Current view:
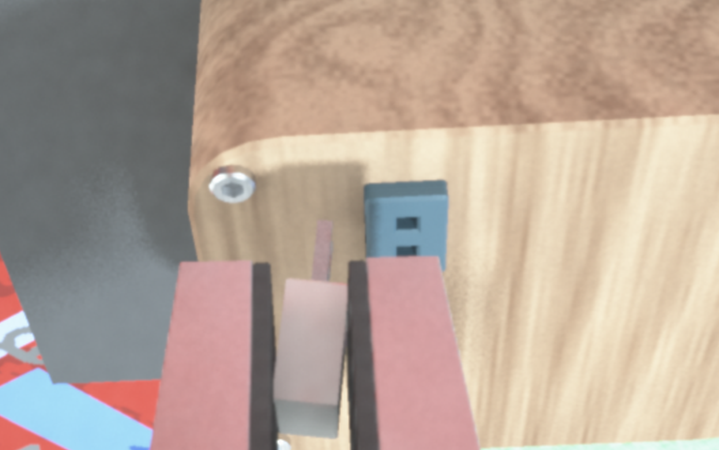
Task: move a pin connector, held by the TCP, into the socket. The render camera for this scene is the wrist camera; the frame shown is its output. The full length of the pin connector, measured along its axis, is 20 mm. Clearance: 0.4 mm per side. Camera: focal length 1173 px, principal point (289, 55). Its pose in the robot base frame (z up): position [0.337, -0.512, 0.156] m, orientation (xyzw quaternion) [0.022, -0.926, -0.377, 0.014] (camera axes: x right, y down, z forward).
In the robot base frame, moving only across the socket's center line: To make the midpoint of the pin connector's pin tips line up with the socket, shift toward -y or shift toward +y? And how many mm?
3 mm +y
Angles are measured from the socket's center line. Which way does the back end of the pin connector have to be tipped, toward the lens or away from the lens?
Toward the lens
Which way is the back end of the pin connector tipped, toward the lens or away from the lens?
Away from the lens
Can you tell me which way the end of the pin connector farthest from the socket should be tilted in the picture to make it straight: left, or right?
Right
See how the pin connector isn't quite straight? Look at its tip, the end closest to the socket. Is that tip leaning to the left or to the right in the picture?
Right
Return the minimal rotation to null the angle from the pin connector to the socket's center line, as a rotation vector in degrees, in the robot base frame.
[14, -6, 0]
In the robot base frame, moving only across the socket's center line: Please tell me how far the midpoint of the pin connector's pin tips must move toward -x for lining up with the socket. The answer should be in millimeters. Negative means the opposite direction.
+9
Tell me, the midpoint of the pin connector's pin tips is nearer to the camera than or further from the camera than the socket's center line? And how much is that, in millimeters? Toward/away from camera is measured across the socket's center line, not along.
4 mm nearer
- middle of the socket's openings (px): (406, 239)
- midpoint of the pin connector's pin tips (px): (325, 233)
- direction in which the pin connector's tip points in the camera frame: [0.11, -0.84, 0.53]
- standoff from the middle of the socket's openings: 2 mm
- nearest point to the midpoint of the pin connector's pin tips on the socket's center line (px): (408, 254)
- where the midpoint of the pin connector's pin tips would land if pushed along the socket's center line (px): (325, 219)
